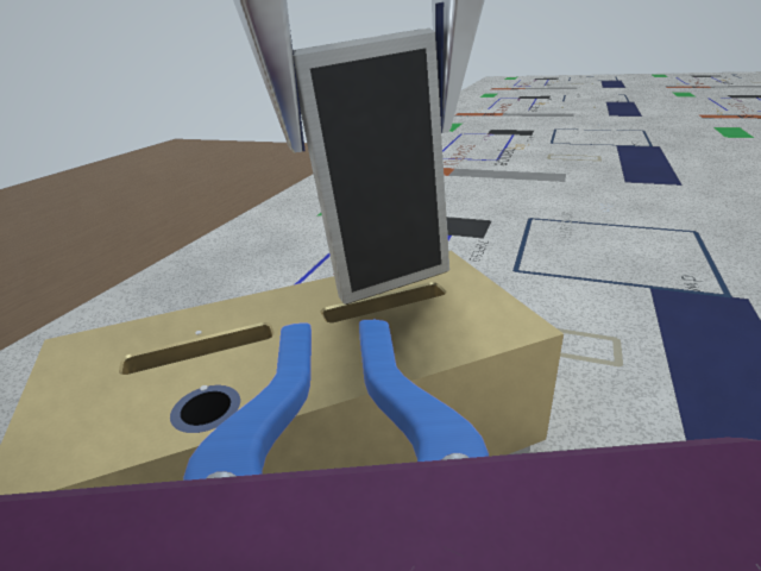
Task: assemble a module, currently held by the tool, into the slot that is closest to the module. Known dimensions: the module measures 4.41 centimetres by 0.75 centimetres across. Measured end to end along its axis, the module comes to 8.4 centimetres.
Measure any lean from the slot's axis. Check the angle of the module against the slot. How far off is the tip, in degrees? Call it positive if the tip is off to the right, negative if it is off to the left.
+5°
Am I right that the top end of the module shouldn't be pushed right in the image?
No
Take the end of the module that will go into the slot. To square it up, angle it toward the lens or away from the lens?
Toward the lens
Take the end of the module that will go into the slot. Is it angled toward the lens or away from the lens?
Away from the lens
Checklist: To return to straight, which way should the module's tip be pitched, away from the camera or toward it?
The tip should be pitched 2° toward the camera.
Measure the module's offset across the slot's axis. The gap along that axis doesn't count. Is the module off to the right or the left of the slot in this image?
The right
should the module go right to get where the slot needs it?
no
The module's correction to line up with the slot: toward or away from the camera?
Toward
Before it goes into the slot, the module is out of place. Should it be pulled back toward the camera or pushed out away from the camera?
Pulled back
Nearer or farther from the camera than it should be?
farther
